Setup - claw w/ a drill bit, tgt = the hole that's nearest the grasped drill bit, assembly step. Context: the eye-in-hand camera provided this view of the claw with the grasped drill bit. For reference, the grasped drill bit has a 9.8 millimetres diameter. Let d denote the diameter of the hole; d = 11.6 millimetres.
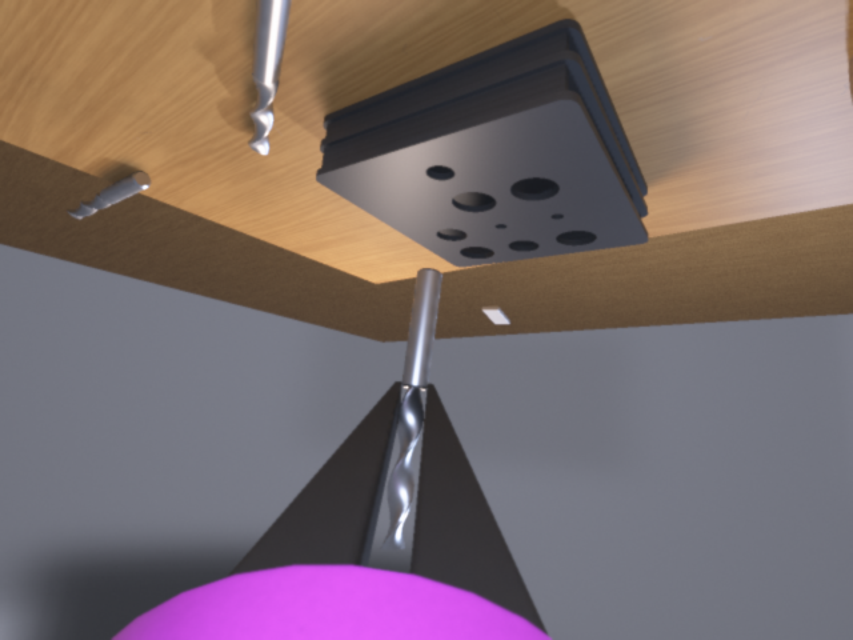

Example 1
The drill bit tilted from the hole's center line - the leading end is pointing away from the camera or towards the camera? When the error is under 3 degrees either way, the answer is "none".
none
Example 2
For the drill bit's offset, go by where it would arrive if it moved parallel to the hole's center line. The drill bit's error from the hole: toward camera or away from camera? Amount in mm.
Away from camera, 5.3 mm.
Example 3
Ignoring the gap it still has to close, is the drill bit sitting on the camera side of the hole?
No
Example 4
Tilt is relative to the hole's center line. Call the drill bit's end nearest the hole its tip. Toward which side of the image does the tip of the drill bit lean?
Right
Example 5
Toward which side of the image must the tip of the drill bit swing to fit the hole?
Left
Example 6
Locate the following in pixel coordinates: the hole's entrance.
(440, 173)
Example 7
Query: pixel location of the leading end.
(430, 271)
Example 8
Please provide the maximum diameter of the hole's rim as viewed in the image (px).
29
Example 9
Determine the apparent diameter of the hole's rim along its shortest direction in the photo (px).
15
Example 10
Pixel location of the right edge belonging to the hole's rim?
(455, 174)
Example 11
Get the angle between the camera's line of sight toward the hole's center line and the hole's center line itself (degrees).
60.8
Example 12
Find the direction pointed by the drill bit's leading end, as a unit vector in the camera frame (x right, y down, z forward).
[0.13, -0.97, 0.19]
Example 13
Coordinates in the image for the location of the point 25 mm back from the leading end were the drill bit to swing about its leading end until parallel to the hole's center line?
(425, 334)
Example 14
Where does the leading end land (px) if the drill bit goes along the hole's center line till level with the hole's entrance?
(437, 179)
